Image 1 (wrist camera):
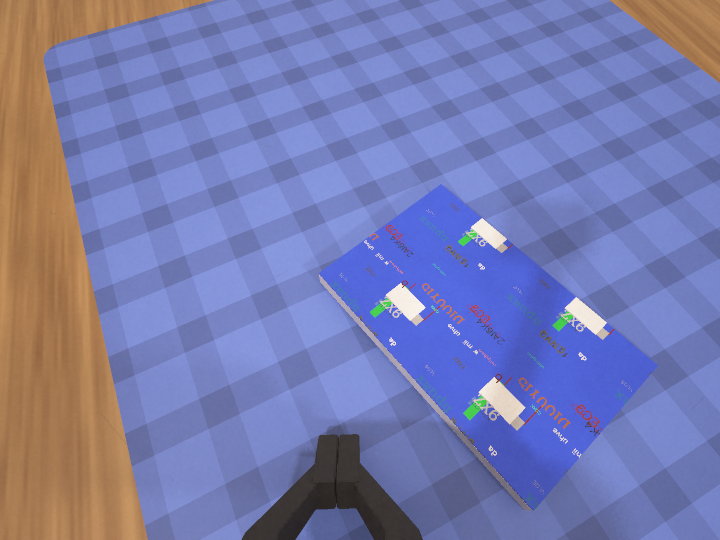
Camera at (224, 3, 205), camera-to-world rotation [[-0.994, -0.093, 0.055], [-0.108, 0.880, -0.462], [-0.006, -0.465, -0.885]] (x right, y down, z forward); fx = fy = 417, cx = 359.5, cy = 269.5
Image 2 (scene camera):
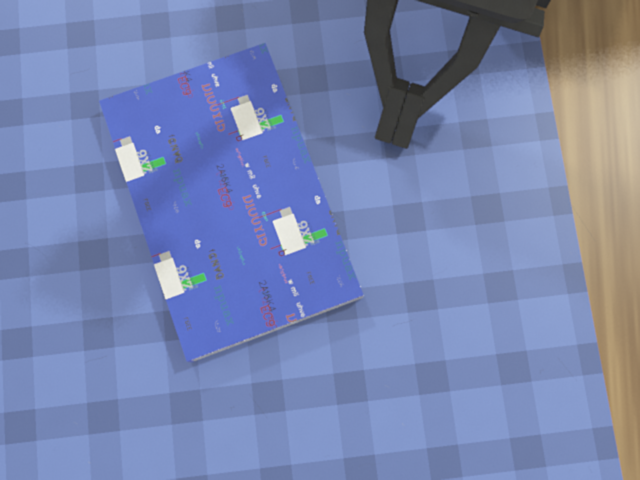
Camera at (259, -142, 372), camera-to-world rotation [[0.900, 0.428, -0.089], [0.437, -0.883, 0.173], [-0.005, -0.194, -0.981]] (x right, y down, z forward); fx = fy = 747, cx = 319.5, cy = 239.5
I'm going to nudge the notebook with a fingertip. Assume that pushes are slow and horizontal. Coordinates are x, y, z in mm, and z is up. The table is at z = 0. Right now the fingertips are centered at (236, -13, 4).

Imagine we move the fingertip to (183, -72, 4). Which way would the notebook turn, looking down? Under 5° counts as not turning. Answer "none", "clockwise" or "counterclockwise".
none
